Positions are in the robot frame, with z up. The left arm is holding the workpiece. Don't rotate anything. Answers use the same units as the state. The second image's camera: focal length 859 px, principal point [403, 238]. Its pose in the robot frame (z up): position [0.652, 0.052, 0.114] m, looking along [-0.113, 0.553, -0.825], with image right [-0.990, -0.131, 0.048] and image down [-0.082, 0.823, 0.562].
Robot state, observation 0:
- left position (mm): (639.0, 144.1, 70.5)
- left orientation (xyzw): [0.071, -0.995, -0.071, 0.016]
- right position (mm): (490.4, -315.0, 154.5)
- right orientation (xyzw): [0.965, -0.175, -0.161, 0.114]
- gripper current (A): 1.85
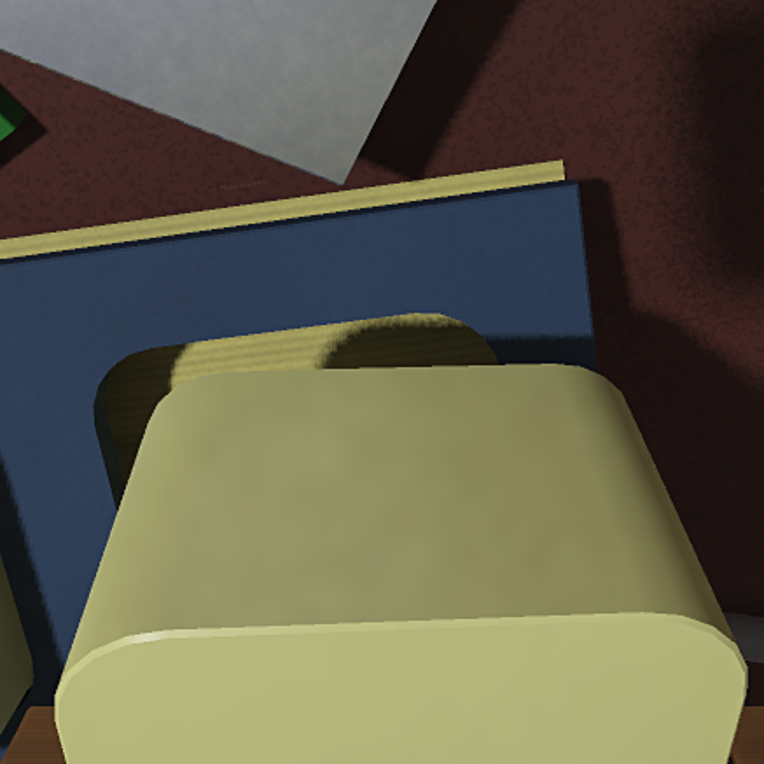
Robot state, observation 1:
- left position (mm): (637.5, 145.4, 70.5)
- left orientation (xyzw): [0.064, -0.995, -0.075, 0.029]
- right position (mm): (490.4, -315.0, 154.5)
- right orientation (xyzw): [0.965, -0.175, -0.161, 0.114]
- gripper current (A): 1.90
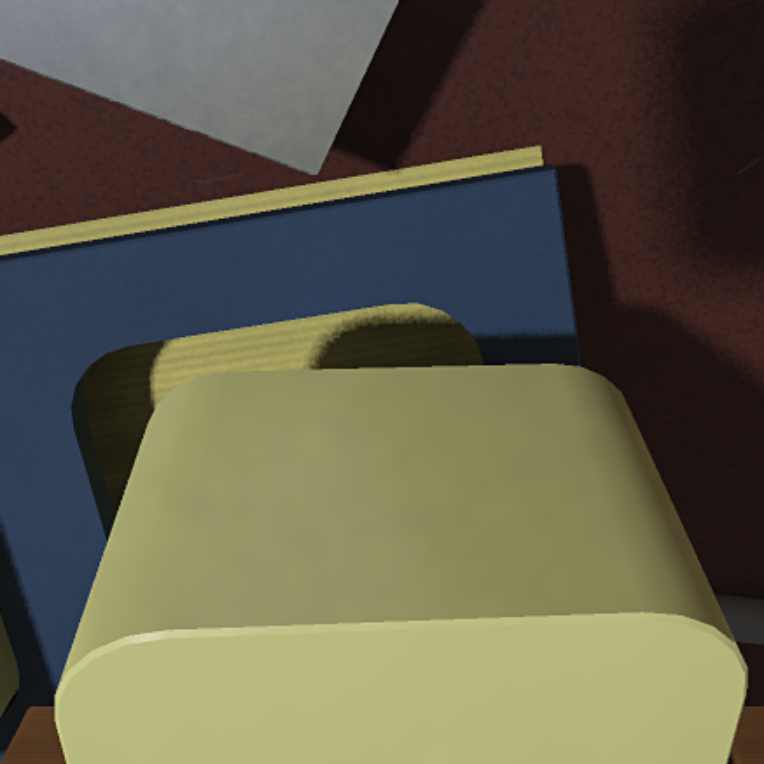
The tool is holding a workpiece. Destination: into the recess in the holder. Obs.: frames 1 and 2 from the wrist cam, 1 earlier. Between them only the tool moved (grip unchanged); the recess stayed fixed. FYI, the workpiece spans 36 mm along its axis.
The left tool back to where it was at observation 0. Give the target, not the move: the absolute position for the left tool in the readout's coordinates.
(639.0, 144.1, 70.5)
